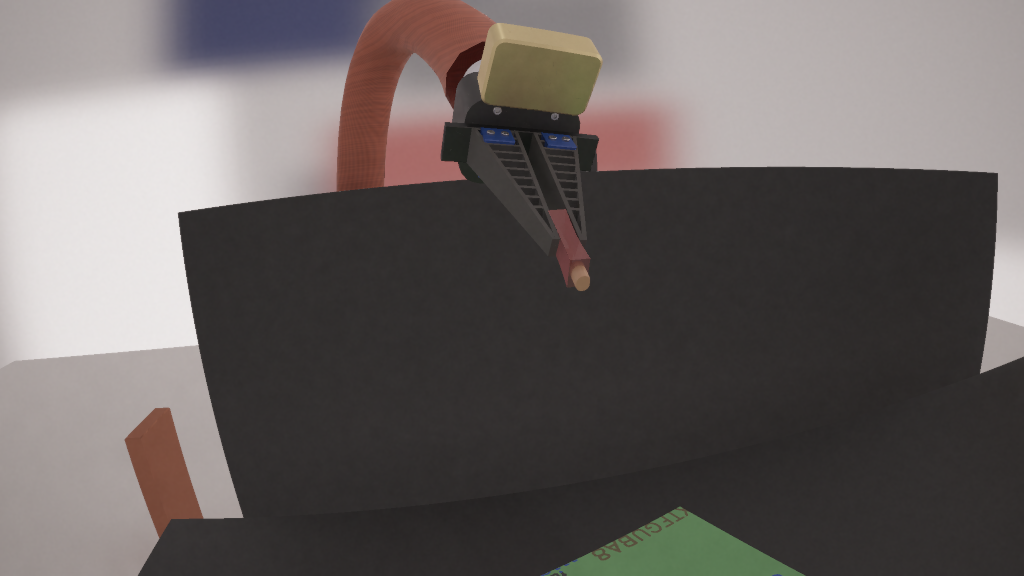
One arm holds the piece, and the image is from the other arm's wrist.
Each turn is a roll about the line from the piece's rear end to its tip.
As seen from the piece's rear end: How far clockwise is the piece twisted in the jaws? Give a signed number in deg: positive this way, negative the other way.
+8
